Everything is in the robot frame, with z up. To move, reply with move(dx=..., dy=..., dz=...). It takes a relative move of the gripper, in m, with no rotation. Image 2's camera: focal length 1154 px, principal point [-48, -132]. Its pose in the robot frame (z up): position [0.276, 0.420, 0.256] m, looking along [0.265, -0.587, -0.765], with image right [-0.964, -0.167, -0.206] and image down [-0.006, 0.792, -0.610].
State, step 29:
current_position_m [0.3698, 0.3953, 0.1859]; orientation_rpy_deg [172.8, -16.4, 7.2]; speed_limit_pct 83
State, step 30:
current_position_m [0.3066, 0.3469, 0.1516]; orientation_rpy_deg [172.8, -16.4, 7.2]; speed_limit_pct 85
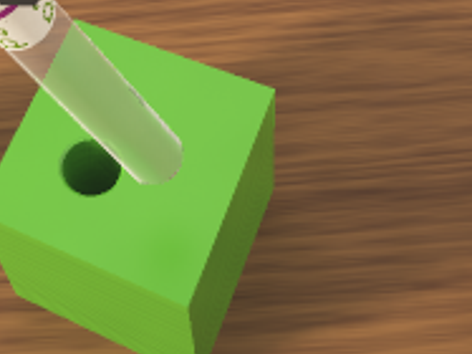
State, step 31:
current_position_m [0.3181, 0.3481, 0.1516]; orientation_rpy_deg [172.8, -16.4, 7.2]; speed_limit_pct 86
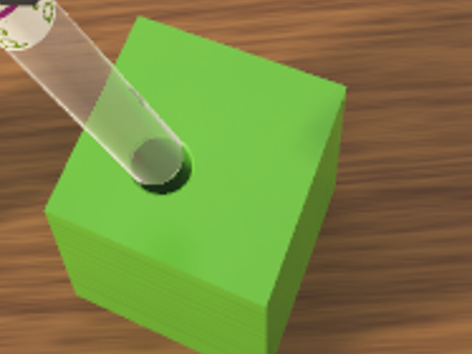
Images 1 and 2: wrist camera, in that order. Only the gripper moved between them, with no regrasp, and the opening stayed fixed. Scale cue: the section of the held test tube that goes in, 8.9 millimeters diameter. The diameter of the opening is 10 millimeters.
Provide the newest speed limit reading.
86%
